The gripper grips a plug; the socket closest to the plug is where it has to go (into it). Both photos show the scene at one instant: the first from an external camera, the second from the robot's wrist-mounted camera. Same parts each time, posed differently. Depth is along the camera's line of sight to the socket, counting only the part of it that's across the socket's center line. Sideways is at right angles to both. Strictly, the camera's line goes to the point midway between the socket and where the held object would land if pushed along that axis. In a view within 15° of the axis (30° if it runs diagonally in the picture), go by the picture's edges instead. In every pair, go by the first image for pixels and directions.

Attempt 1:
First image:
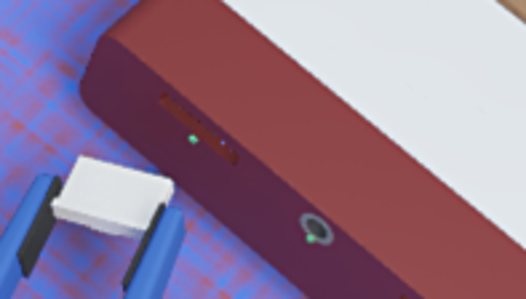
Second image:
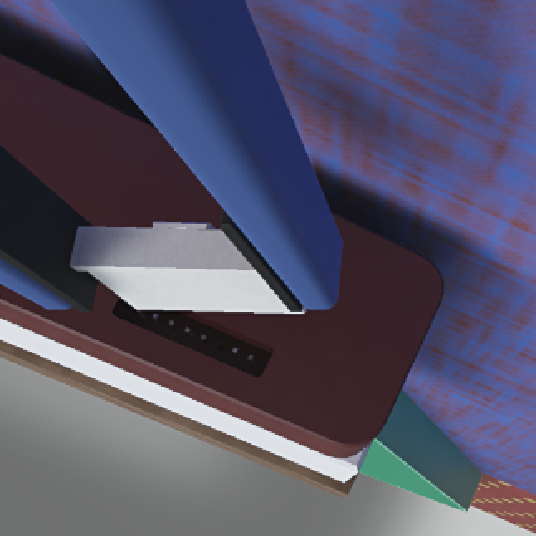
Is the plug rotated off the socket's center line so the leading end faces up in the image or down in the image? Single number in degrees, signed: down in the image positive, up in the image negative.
-19

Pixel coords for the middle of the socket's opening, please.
(198, 128)

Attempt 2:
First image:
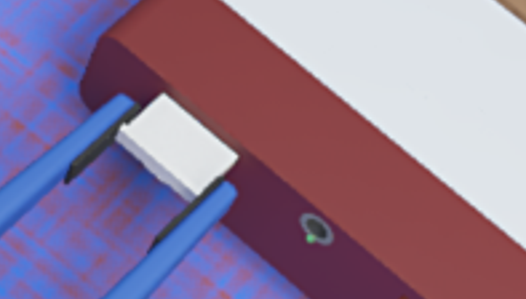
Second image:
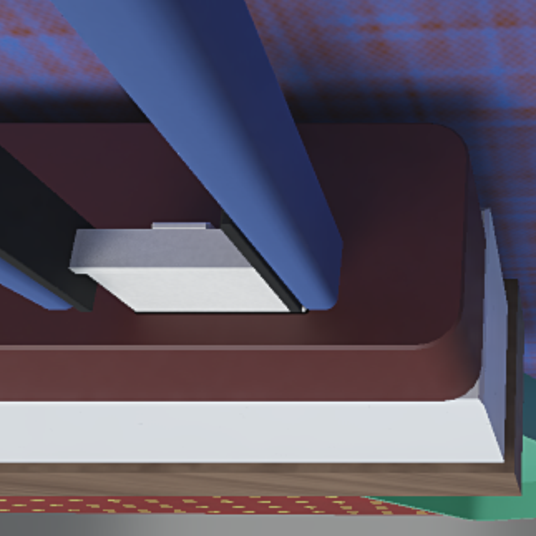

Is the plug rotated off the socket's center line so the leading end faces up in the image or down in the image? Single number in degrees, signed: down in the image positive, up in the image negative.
0

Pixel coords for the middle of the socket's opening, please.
(198, 128)

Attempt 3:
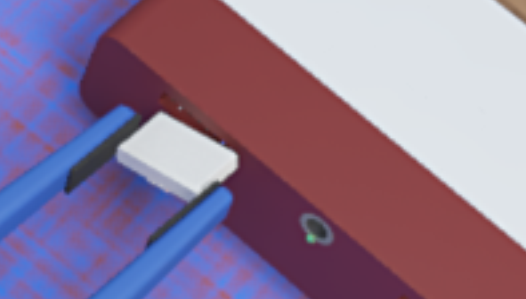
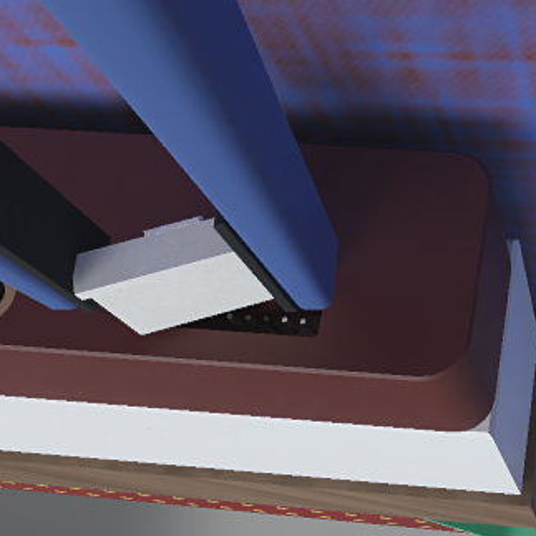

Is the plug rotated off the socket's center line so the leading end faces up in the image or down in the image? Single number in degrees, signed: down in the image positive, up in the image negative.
2

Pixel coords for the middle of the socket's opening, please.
(198, 128)

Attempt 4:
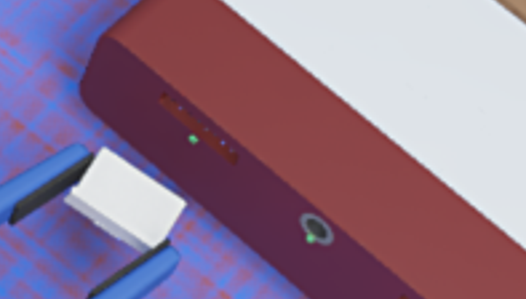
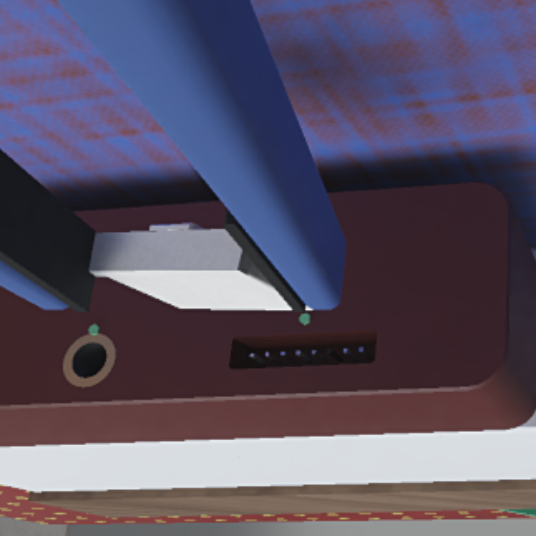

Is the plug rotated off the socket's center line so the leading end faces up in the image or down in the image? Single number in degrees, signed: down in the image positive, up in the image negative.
-13

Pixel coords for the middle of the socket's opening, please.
(198, 128)

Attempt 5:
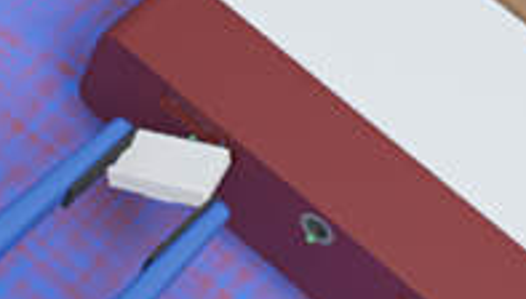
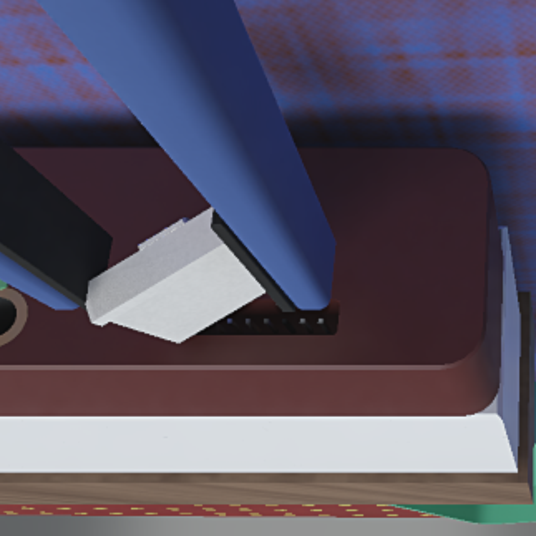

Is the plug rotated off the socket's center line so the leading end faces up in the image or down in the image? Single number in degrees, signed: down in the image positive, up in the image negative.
-12

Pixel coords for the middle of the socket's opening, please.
(198, 128)

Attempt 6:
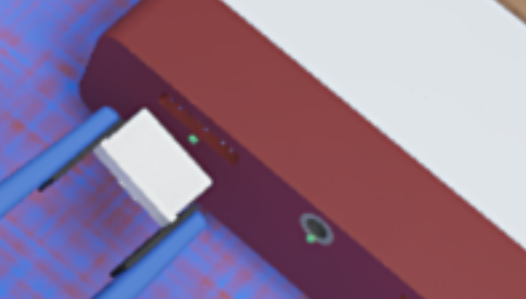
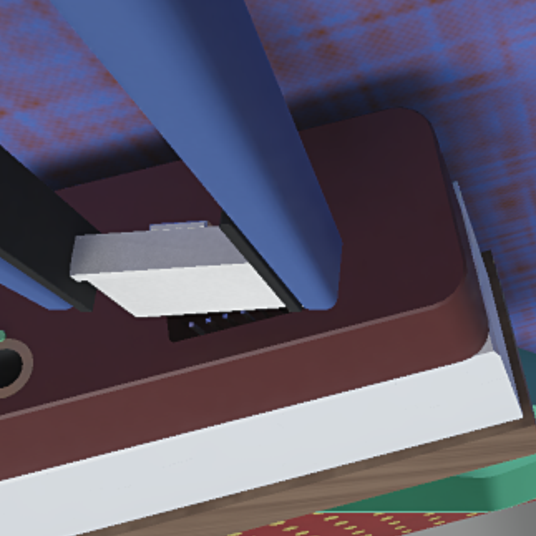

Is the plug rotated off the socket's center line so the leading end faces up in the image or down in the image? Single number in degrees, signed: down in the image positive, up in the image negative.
2

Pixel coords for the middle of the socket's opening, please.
(198, 128)
